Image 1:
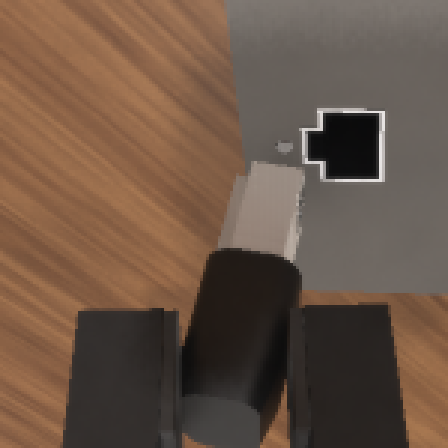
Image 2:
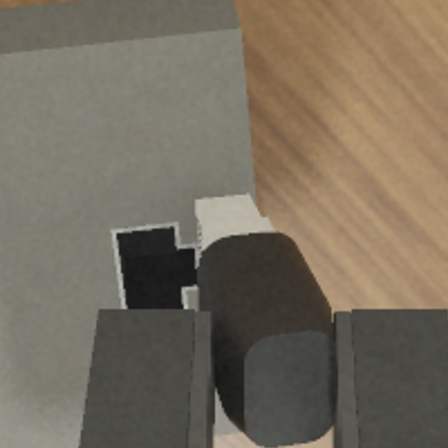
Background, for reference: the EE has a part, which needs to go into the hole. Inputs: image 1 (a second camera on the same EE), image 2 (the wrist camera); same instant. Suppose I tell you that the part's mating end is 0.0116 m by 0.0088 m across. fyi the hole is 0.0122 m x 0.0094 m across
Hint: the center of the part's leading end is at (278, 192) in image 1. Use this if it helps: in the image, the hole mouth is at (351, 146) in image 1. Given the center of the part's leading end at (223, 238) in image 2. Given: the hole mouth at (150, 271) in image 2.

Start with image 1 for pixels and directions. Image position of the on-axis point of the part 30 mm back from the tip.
(229, 388)

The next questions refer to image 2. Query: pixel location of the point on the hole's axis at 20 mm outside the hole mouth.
(156, 361)

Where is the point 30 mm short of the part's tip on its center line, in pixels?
(279, 364)

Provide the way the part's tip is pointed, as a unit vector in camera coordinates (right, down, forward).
[-0.23, -0.36, 0.91]

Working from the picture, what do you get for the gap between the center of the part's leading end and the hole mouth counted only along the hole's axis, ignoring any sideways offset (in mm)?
3.3 mm

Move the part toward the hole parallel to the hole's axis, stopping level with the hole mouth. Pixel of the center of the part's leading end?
(221, 226)

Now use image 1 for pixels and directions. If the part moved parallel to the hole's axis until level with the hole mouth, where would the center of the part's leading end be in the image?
(280, 173)

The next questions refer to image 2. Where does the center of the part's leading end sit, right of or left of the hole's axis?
right

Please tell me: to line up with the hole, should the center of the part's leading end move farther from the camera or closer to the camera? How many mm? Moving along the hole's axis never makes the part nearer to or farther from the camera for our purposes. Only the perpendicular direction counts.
farther, 5.3 mm

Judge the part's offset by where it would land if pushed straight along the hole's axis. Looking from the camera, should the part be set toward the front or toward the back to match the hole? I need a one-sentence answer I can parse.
It should be set toward the back.

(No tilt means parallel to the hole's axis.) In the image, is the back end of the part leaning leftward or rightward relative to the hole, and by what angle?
Rightward, 7°

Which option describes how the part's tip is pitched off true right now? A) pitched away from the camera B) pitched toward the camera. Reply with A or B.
A

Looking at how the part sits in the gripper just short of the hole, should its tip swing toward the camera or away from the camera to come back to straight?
Its tip should swing 2° toward the camera.

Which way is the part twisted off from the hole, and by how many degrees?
Clockwise, 4°
